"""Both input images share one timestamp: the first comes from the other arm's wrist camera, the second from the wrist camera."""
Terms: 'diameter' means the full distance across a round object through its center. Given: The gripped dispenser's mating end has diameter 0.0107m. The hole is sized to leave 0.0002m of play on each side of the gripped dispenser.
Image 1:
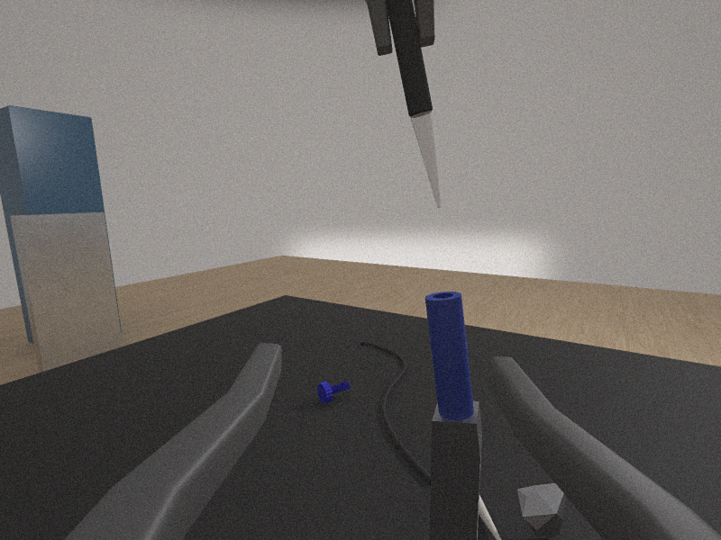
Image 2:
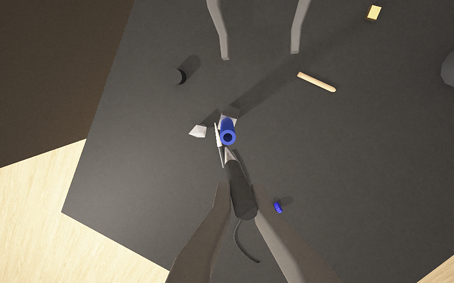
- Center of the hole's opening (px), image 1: x=443, y=295
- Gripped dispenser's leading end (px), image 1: x=439, y=207
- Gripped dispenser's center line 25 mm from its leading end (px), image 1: x=429, y=158
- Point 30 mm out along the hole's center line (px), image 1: x=436, y=240
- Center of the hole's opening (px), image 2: x=227, y=137
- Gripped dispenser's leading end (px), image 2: x=225, y=148
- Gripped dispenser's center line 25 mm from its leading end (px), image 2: x=228, y=156
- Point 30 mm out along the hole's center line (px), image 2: x=228, y=146
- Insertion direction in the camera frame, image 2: [-0.01, -0.33, 0.95]
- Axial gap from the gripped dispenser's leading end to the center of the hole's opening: 0.0473 m
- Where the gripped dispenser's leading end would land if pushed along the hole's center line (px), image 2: x=225, y=134
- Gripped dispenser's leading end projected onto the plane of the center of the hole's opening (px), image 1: x=449, y=297
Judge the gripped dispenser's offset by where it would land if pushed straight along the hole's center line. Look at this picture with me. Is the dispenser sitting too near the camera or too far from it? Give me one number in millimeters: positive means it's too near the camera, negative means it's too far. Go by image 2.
+4.6 mm
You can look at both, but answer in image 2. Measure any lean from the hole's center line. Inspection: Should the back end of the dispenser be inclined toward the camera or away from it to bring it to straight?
The back end should be inclined 3° away from the camera.
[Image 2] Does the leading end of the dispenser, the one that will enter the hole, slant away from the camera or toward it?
away
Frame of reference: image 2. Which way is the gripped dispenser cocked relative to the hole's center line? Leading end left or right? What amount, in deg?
5° left
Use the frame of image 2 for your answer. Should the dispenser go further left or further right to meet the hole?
right
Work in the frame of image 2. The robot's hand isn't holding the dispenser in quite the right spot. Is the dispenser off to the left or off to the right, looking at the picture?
It's off to the left.
